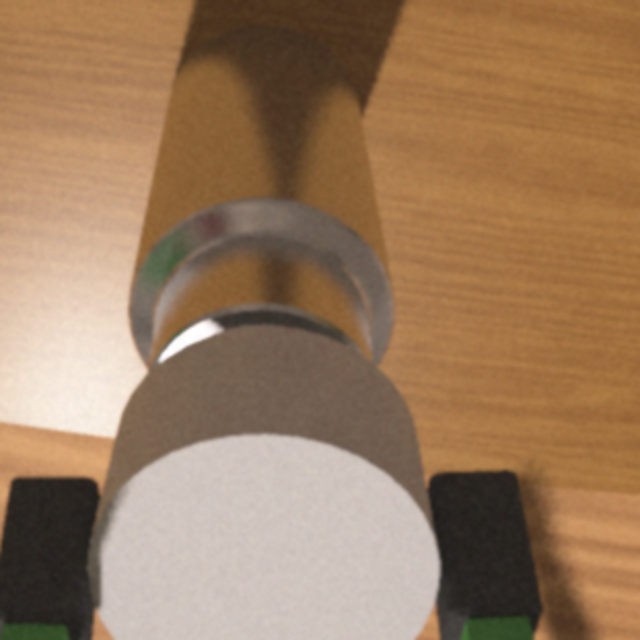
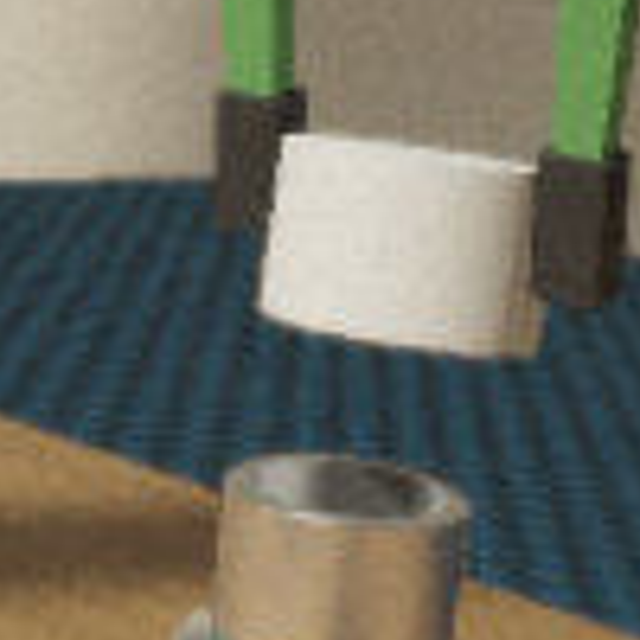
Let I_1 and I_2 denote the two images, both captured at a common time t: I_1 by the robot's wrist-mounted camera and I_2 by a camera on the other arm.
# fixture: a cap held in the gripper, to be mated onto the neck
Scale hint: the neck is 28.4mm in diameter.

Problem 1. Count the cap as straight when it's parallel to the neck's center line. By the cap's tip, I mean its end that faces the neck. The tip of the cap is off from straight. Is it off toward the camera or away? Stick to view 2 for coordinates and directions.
toward

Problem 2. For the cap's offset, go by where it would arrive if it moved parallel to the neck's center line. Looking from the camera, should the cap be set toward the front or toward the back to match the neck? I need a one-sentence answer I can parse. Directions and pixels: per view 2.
It should be set toward the front.

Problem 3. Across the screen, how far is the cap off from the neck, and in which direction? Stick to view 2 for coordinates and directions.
3.4 mm to the right
